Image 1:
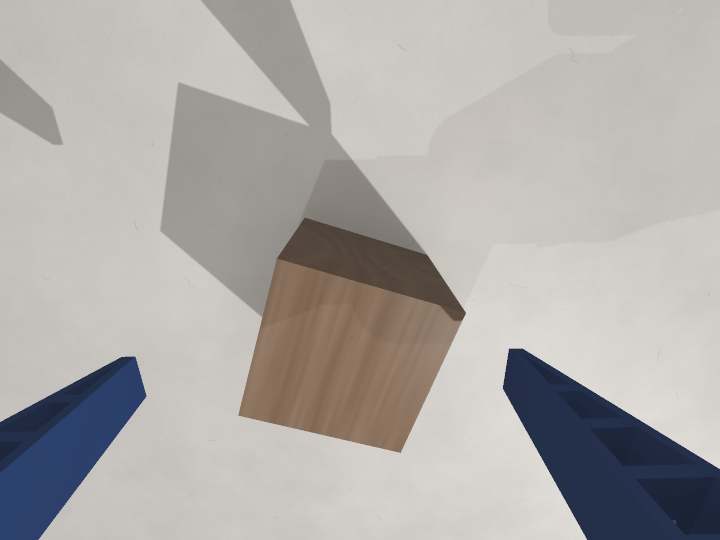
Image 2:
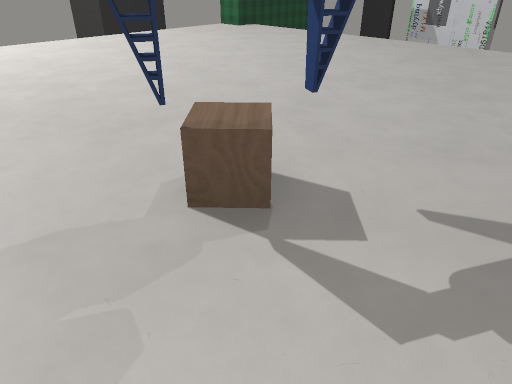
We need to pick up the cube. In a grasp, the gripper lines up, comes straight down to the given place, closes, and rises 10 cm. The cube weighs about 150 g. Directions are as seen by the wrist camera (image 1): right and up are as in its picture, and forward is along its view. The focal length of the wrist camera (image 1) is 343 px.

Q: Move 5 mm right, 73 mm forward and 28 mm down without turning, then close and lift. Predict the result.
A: A finger catches its edge, and pushes it aside.

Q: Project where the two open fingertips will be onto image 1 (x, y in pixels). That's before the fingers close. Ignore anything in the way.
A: [243, 386] and [453, 381]

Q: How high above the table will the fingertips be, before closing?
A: 20 mm

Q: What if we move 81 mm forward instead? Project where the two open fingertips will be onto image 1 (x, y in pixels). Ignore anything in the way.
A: [238, 329] and [441, 325]

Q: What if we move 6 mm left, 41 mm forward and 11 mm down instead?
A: [190, 371] and [449, 365]

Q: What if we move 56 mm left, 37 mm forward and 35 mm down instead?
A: [59, 436] and [327, 430]

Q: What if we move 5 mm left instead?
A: [125, 376] and [490, 368]

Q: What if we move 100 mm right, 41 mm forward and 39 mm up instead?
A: [447, 250] and [704, 246]

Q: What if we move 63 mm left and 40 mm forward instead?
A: [48, 346] and [310, 341]
